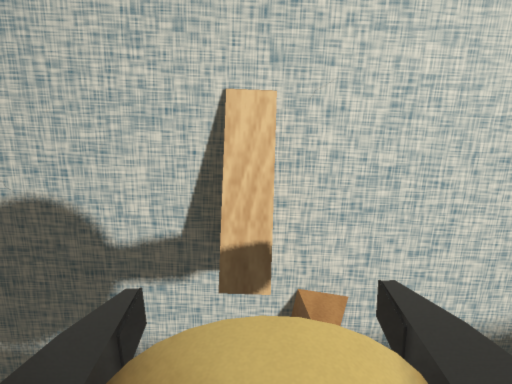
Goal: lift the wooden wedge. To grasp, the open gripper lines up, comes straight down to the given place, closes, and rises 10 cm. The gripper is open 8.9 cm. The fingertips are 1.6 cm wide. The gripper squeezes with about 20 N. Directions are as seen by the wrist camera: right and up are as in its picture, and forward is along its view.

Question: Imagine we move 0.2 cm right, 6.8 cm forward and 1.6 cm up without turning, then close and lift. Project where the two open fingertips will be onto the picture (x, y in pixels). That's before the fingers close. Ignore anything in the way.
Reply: [181, 241] and [345, 236]

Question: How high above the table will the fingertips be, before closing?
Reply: 2.2 cm

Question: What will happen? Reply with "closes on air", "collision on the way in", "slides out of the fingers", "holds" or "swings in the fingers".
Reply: holds

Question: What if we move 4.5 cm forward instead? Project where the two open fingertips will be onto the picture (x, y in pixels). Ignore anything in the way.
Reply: [168, 280] and [350, 275]

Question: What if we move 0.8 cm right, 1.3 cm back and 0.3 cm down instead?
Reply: [157, 323] and [409, 315]

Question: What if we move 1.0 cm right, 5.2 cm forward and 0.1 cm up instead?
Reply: [191, 275] and [366, 270]

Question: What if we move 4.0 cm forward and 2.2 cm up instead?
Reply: [166, 237] and [353, 231]

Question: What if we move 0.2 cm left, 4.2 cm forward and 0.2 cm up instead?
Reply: [162, 278] and [347, 272]

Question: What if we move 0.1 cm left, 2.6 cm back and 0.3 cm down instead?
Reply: [121, 336] and [398, 327]
